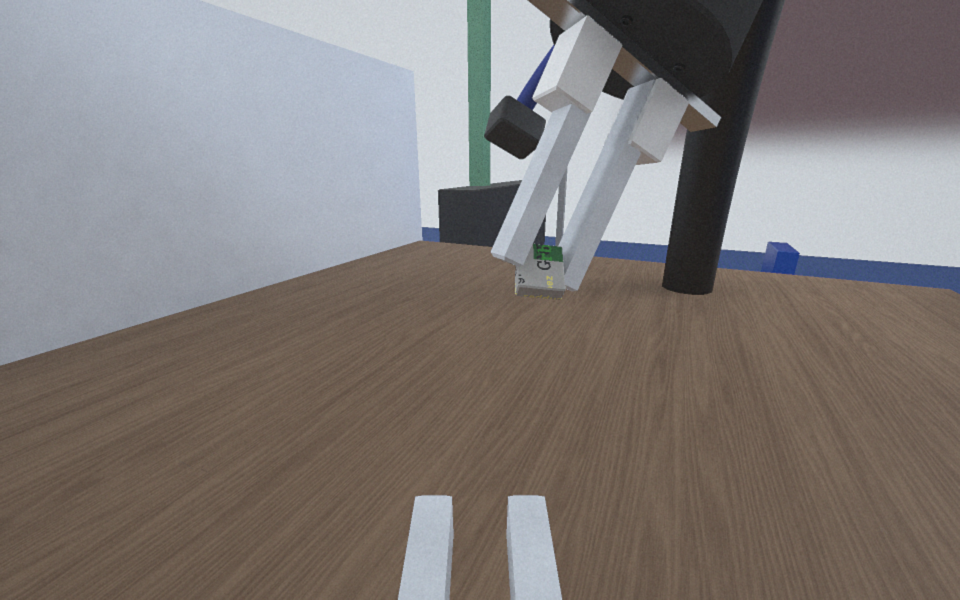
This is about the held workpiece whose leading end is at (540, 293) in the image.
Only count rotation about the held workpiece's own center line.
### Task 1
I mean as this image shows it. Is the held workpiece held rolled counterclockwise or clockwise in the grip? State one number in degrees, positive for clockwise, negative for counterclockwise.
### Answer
-26
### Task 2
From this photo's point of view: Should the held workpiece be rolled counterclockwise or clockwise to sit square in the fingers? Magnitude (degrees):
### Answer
26° clockwise
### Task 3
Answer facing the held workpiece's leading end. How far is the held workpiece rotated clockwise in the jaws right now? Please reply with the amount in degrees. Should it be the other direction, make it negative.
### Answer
-26
